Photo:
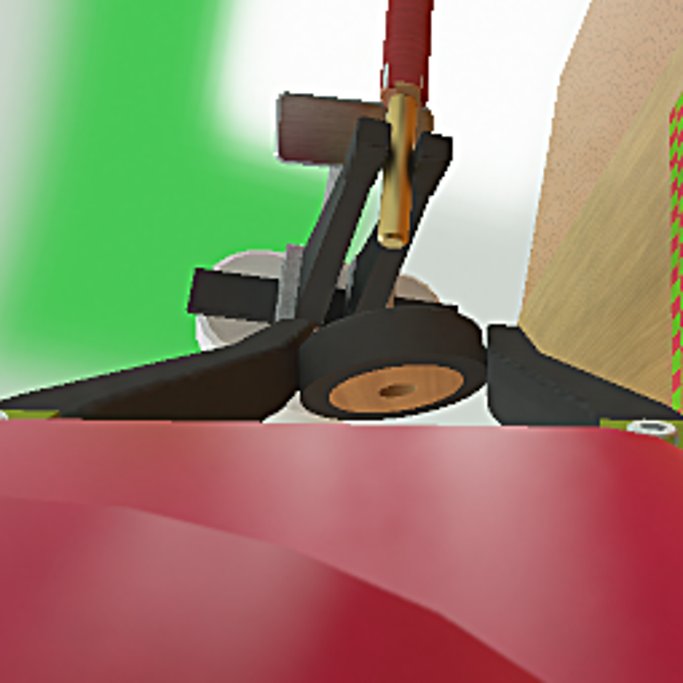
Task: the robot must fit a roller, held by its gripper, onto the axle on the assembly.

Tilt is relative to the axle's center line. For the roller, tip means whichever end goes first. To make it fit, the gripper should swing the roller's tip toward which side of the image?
Right

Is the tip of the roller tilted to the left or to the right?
The tip is tilted to the left.

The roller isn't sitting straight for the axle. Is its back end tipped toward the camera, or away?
Toward

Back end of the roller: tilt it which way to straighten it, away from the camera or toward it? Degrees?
Away from the camera, 5°

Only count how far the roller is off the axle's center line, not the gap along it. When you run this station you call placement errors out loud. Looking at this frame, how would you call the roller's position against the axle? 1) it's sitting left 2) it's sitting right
2

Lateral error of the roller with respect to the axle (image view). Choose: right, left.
Right

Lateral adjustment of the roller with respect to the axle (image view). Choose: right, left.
Left

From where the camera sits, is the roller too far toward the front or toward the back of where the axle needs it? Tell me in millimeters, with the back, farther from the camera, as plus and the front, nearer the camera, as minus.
-12.1 mm

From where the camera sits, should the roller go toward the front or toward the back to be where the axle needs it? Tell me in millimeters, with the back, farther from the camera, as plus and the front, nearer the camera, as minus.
+12.1 mm

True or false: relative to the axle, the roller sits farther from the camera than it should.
False
